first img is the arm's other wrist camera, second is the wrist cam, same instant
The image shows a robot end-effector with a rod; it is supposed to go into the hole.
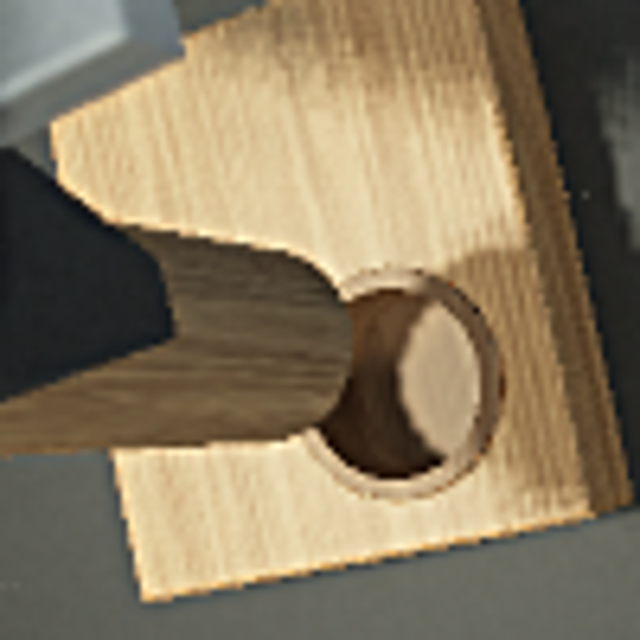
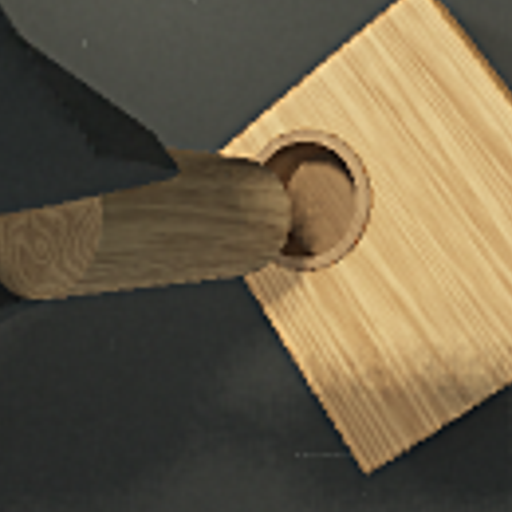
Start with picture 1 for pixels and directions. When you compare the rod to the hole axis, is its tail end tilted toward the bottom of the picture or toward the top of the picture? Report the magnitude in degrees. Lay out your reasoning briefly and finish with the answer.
Tip at (266, 346)
20 mm back along its center line: (187, 341)
If it were straight, that would be at (188, 347)
The difference has a component of 7.1 px toward the top of the picture
At about 7.81 px/mm, that's 7.1 / 7.81 = 0.9 mm
Its tail end leans asin(0.9 / 20) = 3° that way, so its tip points toward the bottom of the picture
Answer: Up, 3°
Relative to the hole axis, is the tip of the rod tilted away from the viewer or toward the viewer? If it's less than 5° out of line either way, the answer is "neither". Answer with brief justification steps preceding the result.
If it were straight, the rod would be seen about 30° from end-on
It's seen about 31° from end-on
Its tail end leans 31 - 30 = 1° away from the viewer, so its tip points toward the viewer
Answer: neither
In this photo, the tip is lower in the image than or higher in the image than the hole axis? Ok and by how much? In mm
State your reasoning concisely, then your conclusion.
Tip at (266, 346), hole at (390, 384)
Gap along the axis ≈ 40.2 mm
Pushed straight in, it lands at (389, 343)
Its miss has a component of 41.2 px toward the top of the picture
Scale that way ≈ 6.08 px/mm
Offset = 41.2 / 6.08 = 6.8 mm
Answer: Higher, 6.8 mm
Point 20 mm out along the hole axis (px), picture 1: (334, 389)
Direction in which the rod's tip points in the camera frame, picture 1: [0.44, -0.03, 0.90]
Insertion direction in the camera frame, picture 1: [0.43, -0.07, 0.90]
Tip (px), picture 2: (236, 216)
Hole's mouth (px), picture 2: (302, 199)
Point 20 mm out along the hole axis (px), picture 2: (267, 194)
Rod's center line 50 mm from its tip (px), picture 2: (105, 215)
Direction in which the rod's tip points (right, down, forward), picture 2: [0.39, -0.05, 0.92]
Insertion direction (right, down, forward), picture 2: [0.42, -0.02, 0.91]
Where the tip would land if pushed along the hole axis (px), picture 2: (311, 222)
